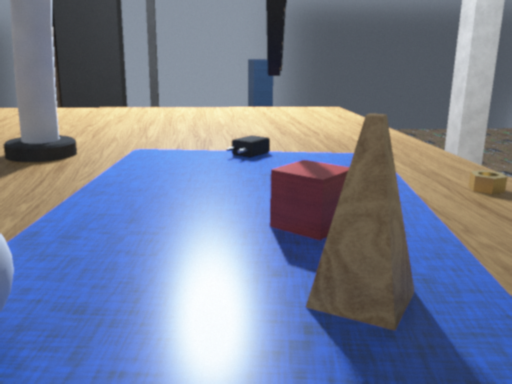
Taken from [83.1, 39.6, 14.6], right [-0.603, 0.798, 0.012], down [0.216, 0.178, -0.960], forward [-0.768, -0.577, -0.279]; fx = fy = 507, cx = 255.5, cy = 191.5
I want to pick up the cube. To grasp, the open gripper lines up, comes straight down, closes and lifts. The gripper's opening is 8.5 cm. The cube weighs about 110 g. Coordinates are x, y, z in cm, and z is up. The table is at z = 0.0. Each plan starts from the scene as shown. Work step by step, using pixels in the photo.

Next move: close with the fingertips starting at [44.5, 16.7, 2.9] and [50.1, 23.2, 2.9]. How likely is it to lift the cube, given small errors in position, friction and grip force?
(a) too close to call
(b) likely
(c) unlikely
Open fingertips: [309, 178] and [344, 207]
Their height above the table: 2.9 cm
Way in: clear.
The fingers overlap it by 2.0 cm from their tips.
They meet a corner or a slope.
That's too steep for friction to hold.
Answer: c

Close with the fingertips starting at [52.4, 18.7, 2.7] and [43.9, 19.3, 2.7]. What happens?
Open fingertips: [277, 205] and [338, 184]
Their height above the table: 2.7 cm
Way in: clear.
The fingers overlap it by 2.2 cm from their tips.
Width at the pads: 4.9 cm
Once gripped, the pads press on it head-on.
Weight: about 110 g
Center of mass: [311, 197], 0.1 cm horizontally from the middle of where it's gripped
The pads can hold that.
Answer: It's held firmly, and lifts cleanly.

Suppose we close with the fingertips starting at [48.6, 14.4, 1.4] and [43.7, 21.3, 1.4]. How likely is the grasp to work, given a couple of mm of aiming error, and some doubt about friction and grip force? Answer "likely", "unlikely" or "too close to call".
Open fingertips: [261, 200] and [358, 202]
Their height above the table: 1.4 cm
Way in: clear.
The fingers overlap it by 3.5 cm from their tips.
They meet a corner or a slope.
That's too steep for friction to hold.
Answer: unlikely

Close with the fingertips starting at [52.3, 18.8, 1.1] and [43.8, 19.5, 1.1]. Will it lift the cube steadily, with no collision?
Open fingertips: [279, 225] and [338, 202]
Their height above the table: 1.1 cm
Way in: clear.
The fingers overlap it by 3.8 cm from their tips.
Width at the pads: 4.9 cm
Once gripped, the pads press on it head-on.
Weight: about 110 g
Center of mass: [311, 197], 0.1 cm horizontally from the middle of where it's gripped
The pads can hold that.
Answer: Yes.

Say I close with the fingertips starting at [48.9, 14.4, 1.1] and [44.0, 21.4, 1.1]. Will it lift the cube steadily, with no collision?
Open fingertips: [260, 205] and [357, 207]
Their height above the table: 1.1 cm
Way in: clear.
The fingers overlap it by 3.9 cm from their tips.
They meet a corner or a slope.
That's too steep for friction to hold.
Answer: No.

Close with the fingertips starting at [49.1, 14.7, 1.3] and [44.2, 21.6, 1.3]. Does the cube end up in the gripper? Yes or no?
Open fingertips: [261, 203] and [359, 205]
Their height above the table: 1.3 cm
Way in: clear.
The fingers overlap it by 3.6 cm from their tips.
They meet a corner or a slope.
That's too steep for friction to hold.
Answer: No
